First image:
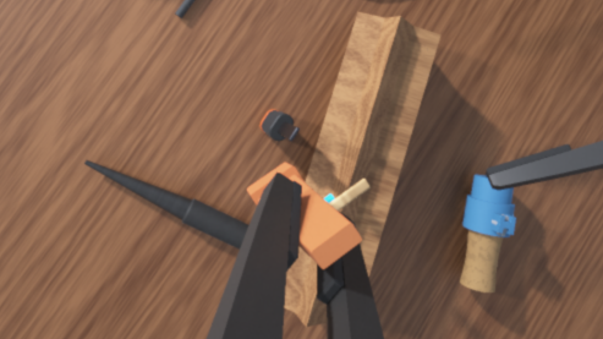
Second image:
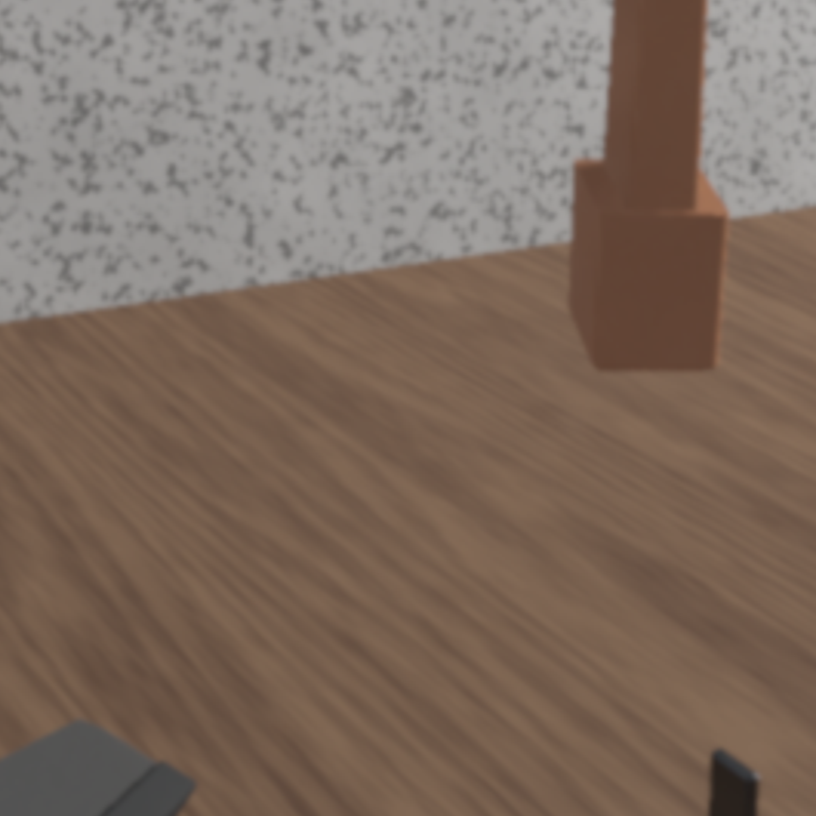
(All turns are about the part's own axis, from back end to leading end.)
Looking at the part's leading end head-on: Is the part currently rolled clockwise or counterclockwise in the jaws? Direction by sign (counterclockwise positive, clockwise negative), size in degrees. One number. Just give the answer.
+23

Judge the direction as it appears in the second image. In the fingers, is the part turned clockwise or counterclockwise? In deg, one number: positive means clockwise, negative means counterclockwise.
+23
